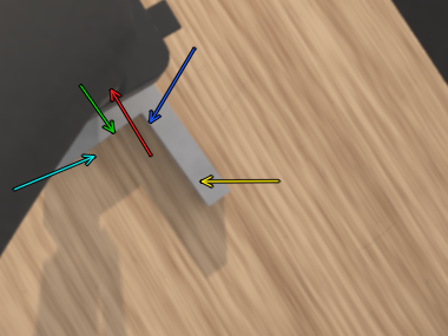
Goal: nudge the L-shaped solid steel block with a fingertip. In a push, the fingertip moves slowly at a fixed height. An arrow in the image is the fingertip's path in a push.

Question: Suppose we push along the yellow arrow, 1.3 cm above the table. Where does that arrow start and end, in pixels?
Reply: From (278, 181) to (202, 181)

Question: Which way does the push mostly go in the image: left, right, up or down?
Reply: left

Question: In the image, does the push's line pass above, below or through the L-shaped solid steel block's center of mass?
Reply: Below it

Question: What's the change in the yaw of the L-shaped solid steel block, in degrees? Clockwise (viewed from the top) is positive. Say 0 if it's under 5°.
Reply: 15
